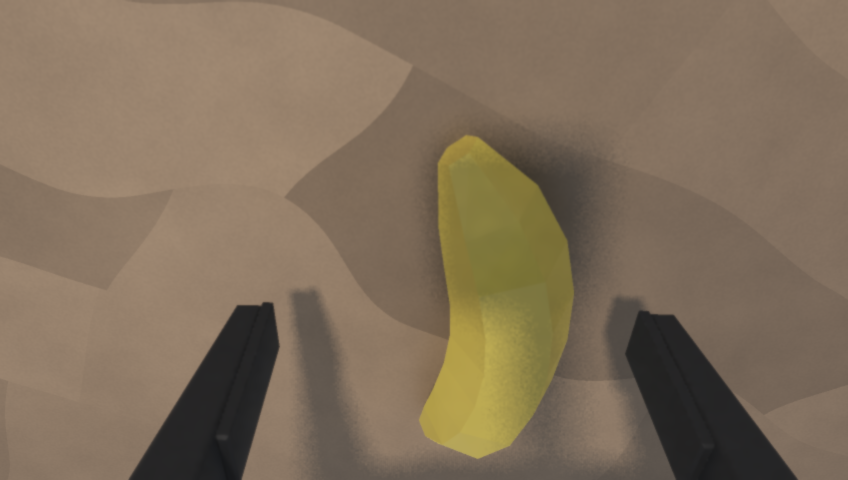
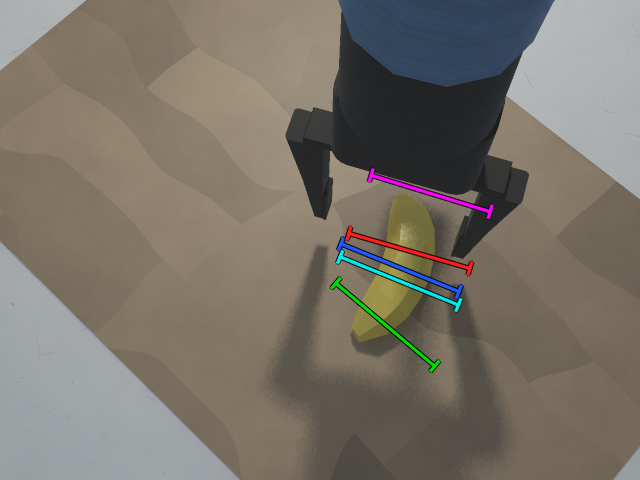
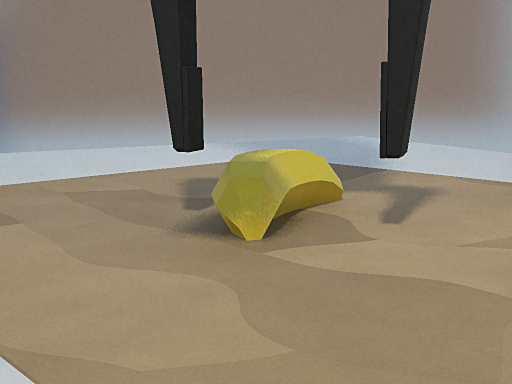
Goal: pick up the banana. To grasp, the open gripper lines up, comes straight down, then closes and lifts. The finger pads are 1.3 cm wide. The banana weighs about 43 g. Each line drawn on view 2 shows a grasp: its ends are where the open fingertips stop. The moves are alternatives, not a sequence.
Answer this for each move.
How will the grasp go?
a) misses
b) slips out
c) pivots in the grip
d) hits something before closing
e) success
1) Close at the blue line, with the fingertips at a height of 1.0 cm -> e
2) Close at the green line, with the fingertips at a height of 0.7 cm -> e
